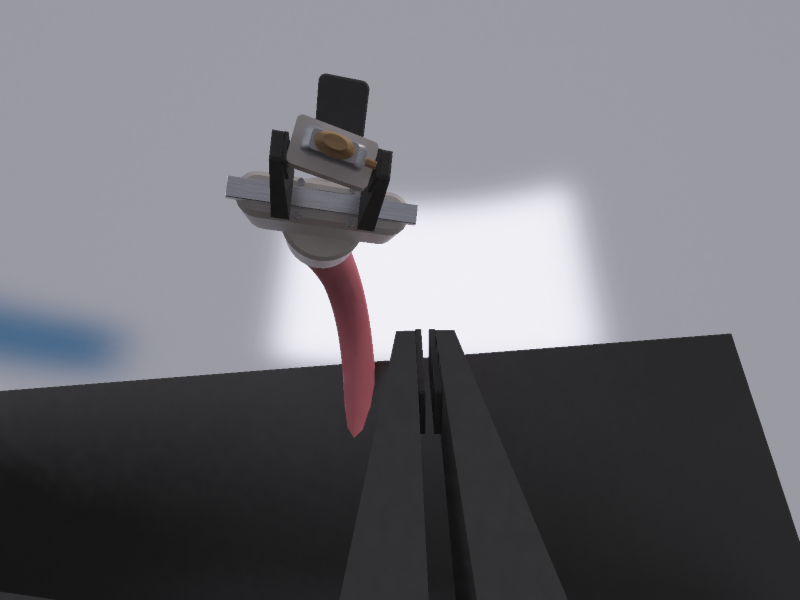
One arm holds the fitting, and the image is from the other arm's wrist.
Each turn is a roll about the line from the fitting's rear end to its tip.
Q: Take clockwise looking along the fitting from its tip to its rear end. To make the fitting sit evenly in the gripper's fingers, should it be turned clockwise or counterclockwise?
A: Counterclockwise
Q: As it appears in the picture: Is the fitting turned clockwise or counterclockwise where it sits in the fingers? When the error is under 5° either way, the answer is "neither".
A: Clockwise
